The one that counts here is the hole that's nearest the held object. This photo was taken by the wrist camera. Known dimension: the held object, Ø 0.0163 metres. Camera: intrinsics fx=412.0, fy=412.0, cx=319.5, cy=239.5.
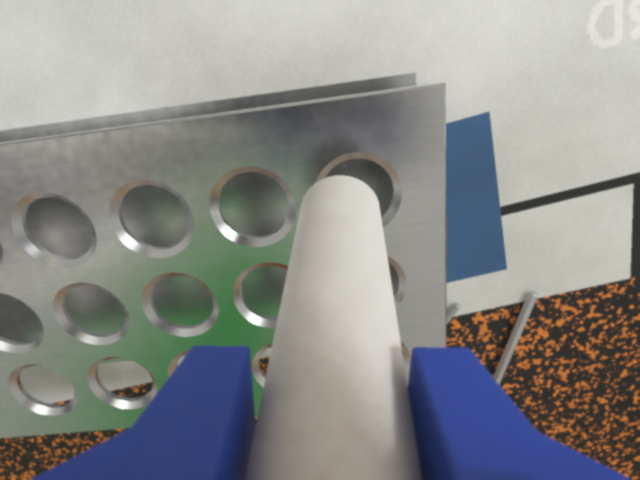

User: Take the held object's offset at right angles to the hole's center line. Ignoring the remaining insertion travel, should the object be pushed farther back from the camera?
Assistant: Yes.

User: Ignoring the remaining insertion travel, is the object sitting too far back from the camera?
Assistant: No.

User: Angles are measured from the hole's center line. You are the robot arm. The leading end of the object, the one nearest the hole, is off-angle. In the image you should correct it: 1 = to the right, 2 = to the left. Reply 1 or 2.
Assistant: 2

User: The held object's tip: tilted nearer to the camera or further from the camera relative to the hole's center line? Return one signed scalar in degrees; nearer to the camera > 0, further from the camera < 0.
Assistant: +6

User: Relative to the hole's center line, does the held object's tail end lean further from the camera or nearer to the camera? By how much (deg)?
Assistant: 6° further

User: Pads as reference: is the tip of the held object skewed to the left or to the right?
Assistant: Right

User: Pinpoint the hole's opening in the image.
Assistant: (357,196)

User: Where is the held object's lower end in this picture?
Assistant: (340,210)

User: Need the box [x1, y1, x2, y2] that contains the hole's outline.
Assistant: [320, 159, 394, 229]

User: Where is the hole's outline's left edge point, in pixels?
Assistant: (321,200)

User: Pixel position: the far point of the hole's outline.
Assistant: (361,229)

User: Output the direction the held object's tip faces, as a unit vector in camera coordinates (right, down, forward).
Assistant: [0.05, -0.52, 0.85]

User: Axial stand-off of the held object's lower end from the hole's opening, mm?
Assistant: 14 mm

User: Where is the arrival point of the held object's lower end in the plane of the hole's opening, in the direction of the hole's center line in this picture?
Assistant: (338,189)

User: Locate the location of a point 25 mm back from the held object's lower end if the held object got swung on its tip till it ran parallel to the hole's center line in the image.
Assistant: (343,269)
